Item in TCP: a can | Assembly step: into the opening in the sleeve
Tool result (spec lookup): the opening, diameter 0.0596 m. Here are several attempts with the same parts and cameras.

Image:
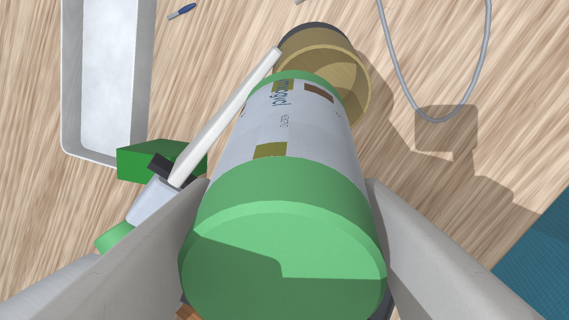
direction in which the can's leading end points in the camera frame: [0.05, -0.50, 0.86]

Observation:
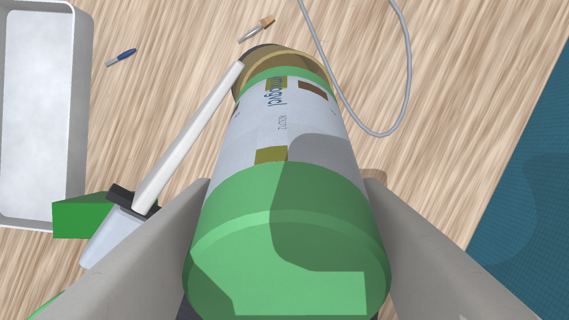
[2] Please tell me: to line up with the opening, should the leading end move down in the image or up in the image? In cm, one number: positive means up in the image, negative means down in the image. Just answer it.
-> 0.08
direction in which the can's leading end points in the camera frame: [0.00, -0.53, 0.85]

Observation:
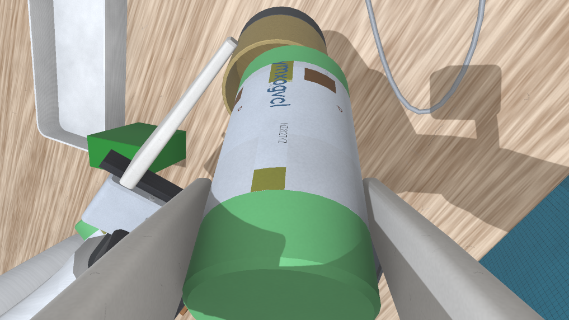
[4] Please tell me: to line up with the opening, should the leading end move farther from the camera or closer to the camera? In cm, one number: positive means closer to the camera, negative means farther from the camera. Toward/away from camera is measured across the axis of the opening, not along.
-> -0.63
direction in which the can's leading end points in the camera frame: [0.05, -0.69, 0.72]

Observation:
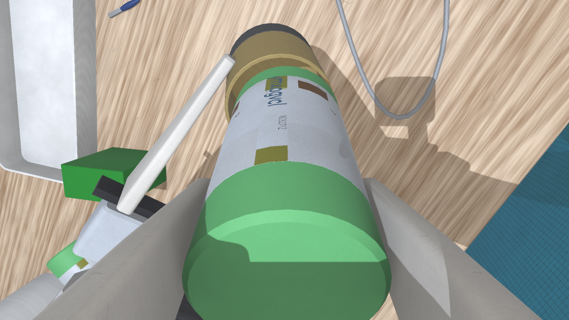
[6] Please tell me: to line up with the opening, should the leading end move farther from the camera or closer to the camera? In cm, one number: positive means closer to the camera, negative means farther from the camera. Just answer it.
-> 0.06
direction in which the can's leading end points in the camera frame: [0.00, -0.53, 0.85]

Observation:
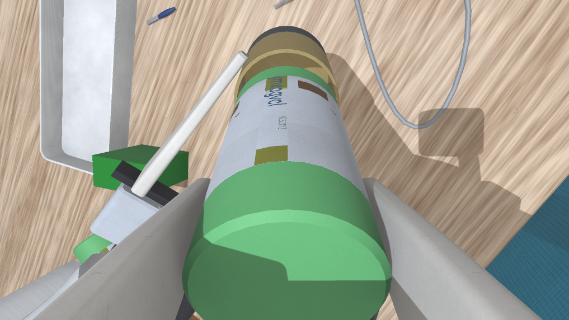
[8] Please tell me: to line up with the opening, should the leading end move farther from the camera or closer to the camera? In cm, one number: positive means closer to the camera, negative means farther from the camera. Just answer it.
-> 0.00
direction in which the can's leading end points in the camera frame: [0.00, -0.53, 0.85]

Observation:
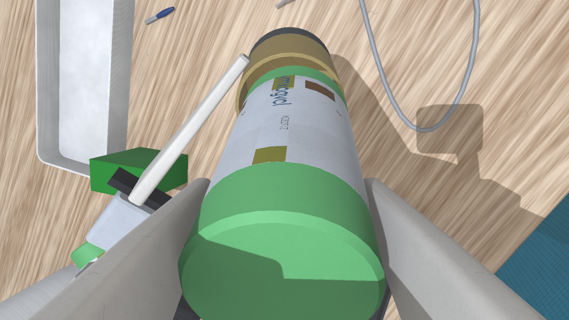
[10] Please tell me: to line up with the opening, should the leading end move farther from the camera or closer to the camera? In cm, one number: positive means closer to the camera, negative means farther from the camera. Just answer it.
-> 0.06
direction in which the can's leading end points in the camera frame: [0.06, -0.54, 0.84]

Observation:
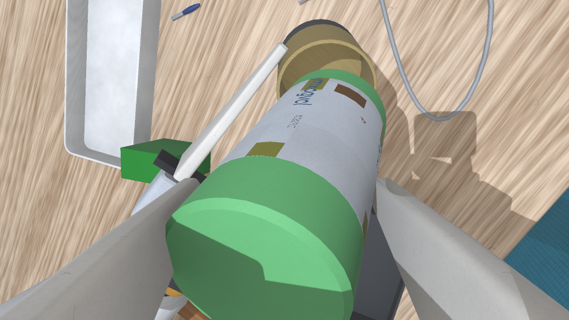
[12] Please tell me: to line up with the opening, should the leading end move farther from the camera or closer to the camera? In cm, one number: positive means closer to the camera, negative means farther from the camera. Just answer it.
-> 0.30
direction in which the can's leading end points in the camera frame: [0.31, -0.50, 0.81]

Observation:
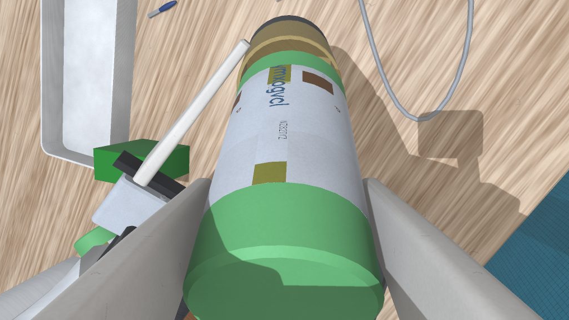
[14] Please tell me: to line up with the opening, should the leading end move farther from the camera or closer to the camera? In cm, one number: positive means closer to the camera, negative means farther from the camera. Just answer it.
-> -0.31
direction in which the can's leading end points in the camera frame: [0.03, -0.65, 0.76]
